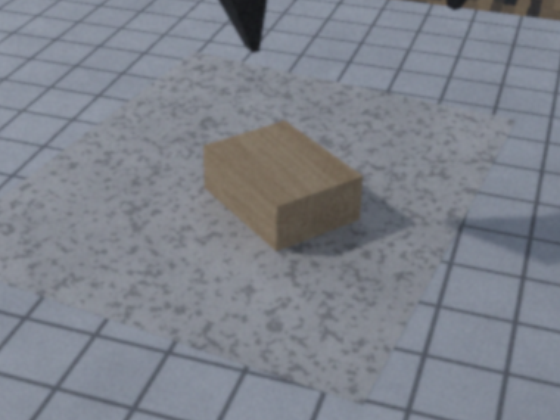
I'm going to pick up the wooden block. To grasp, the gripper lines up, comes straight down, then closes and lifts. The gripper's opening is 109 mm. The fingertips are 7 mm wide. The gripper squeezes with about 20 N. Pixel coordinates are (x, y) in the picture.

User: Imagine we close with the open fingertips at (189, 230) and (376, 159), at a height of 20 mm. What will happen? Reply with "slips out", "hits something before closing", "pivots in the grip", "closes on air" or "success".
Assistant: success
